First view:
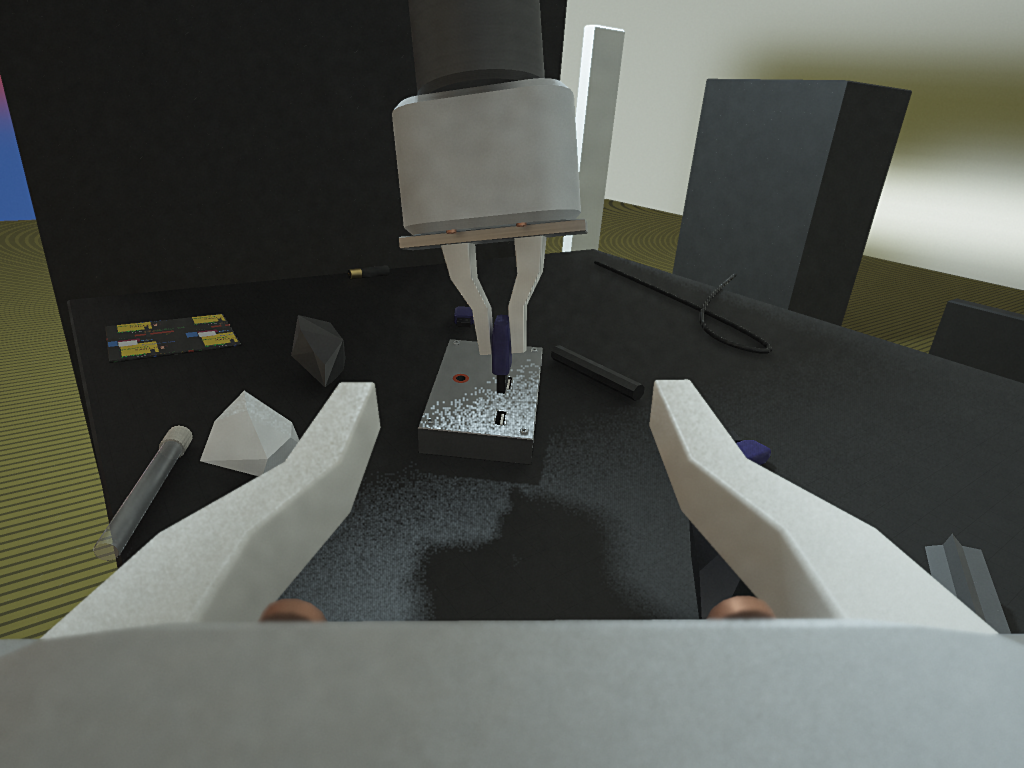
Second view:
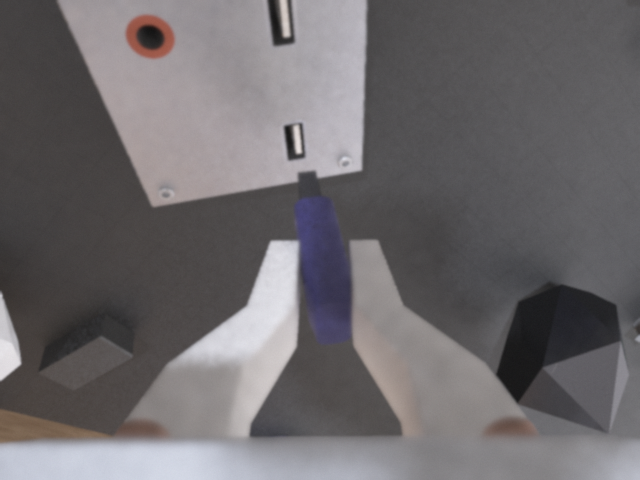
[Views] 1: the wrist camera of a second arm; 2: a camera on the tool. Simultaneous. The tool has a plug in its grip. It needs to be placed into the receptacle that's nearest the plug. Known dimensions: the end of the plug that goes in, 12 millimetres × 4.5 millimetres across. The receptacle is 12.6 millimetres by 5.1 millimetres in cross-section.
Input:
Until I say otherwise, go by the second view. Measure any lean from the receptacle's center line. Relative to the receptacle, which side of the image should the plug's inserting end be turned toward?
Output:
Left

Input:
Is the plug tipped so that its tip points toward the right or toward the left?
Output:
Its tip points toward the right.

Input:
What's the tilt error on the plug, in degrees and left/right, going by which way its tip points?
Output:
2° right

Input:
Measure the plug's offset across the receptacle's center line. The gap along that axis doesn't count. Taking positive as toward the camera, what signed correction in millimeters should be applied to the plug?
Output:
-1 mm

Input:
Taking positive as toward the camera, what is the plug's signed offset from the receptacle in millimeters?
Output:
+1 mm

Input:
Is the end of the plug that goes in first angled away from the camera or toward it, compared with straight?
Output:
away

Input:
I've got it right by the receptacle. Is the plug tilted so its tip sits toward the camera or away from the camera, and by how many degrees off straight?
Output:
Tip away from the camera, 6°
